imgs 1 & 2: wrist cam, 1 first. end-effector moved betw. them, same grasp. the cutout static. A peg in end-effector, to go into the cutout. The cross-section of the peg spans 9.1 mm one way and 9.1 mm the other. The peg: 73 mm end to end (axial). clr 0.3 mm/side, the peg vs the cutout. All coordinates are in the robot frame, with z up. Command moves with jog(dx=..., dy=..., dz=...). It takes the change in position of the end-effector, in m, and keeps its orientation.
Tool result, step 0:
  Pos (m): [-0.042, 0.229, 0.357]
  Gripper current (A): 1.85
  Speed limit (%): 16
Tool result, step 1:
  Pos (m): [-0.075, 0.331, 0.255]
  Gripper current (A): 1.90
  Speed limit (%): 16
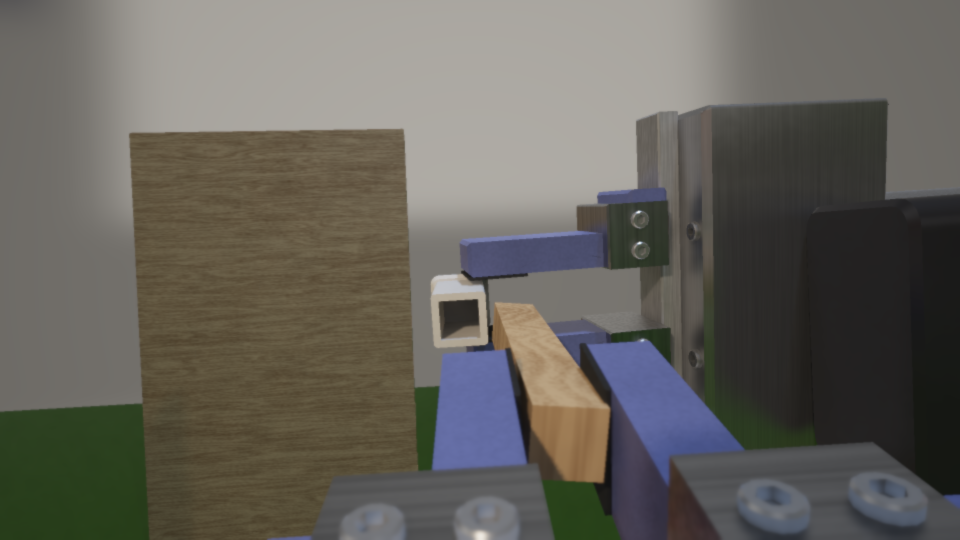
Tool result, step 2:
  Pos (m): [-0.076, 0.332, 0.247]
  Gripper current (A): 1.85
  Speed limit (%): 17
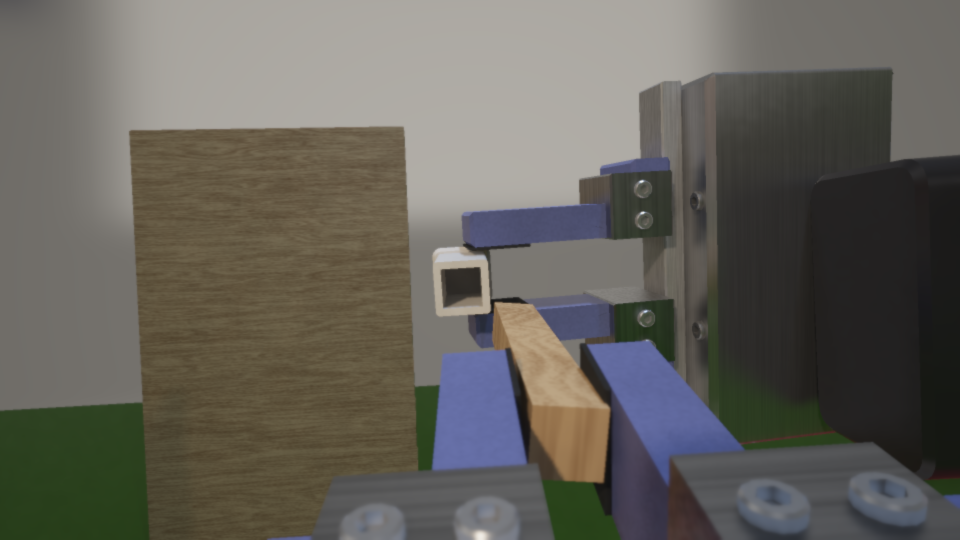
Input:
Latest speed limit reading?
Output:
17%

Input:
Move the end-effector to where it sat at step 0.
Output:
jog(dx=0.034, dy=-0.103, dz=0.110)
